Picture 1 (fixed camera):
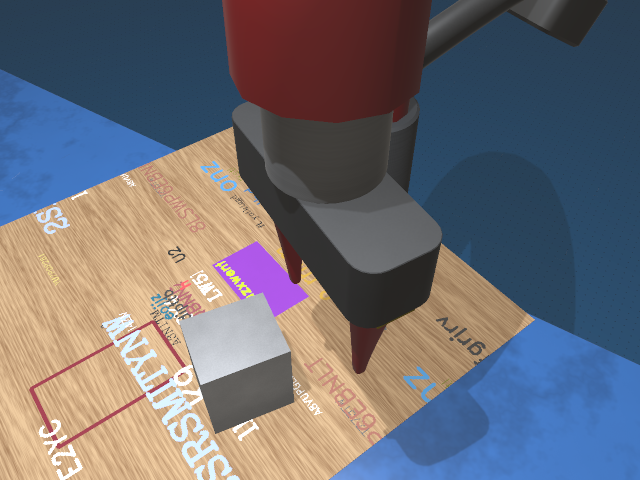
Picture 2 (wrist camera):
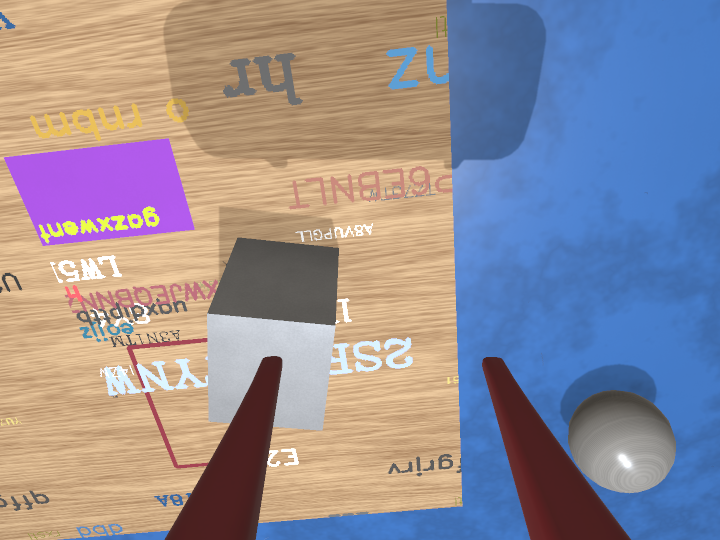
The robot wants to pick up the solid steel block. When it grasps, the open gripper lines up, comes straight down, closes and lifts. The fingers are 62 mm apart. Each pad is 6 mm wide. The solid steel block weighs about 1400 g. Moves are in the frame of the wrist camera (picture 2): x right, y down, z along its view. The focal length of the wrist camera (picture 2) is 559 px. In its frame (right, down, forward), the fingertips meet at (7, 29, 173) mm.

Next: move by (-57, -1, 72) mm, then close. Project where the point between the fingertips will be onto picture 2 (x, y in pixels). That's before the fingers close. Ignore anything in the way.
(245, 332)

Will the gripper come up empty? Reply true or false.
true
